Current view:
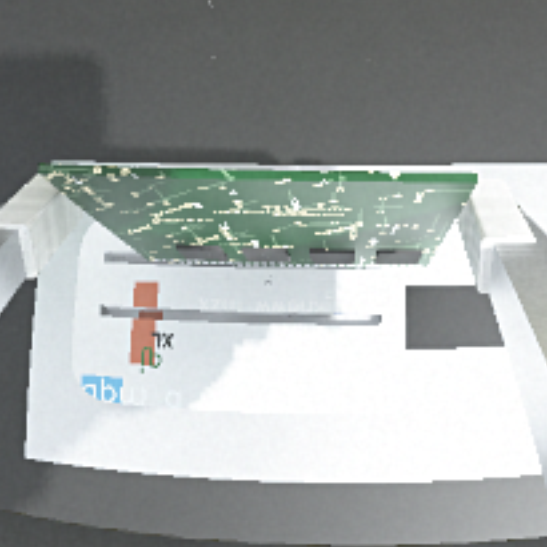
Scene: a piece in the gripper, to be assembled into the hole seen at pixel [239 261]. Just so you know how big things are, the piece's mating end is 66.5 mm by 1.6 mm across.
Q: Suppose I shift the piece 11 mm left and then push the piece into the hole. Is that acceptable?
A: Yes. It's already straight, so go ahead.
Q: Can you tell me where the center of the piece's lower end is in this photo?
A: (285,263)
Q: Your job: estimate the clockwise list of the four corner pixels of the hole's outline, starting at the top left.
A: (105,251), (380,257), (380,268), (104,262)
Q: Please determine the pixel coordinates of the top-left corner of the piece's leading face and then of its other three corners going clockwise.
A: (154,255), (421,261), (421,267), (153,261)
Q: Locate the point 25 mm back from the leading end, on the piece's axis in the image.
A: (276,240)
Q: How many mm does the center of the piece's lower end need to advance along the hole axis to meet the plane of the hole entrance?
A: Hard to tell from nearly end-on: roughly 0 to 4 mm. A side view would settle it.
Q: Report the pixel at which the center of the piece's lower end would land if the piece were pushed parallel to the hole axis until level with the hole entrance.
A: (286,264)
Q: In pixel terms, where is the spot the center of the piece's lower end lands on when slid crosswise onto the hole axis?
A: (238,260)
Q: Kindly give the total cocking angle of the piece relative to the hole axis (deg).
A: 0°
